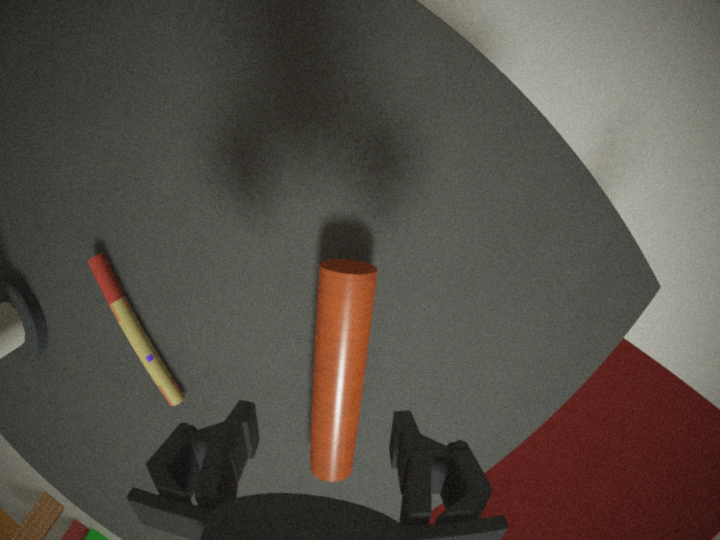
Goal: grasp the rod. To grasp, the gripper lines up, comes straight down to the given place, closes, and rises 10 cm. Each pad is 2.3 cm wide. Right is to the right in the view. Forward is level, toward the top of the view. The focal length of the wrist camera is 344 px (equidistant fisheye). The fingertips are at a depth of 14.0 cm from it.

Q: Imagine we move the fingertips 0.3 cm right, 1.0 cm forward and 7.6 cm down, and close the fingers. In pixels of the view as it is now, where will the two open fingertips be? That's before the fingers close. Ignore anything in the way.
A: [290, 331] and [385, 336]

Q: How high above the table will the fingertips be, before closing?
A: 3.3 cm

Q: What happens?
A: It slips out of the fingers as they lift.
